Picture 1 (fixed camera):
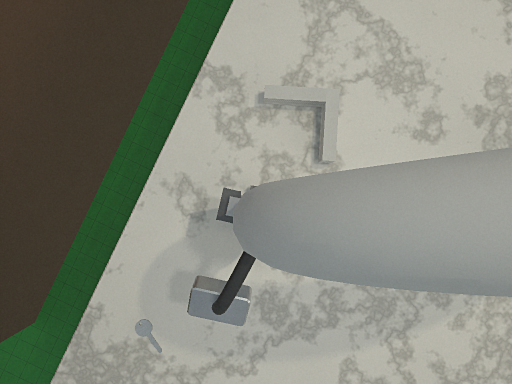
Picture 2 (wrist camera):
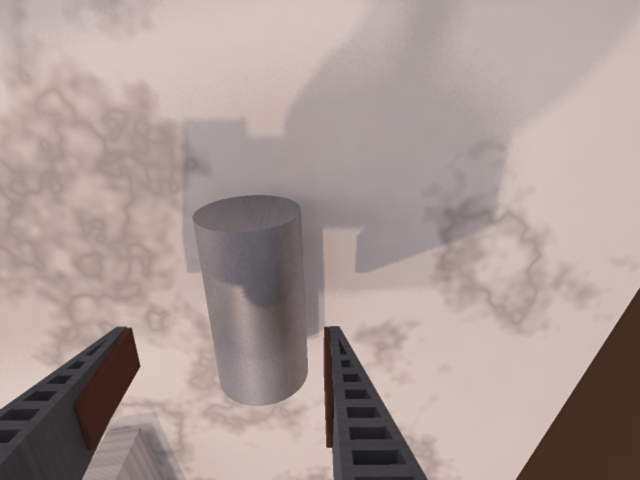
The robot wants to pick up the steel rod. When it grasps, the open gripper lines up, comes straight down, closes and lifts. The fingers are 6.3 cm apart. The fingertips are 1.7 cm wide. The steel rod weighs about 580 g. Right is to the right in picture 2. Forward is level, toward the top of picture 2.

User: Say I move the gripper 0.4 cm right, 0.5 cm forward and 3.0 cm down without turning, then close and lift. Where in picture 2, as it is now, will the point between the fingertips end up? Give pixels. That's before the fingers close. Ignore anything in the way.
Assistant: (252, 287)

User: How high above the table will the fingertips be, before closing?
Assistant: 0.9 cm

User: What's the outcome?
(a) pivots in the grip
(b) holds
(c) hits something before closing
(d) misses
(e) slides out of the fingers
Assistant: b
